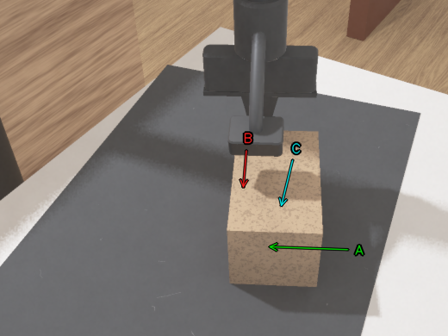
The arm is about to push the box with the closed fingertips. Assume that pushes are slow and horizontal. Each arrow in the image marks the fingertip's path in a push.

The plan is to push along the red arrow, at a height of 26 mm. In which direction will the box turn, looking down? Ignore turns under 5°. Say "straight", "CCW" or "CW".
CCW

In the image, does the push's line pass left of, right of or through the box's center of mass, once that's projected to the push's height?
Left of it

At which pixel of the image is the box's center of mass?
[275, 204]

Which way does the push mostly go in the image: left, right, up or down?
down

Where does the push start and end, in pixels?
From [246, 150] to [243, 186]
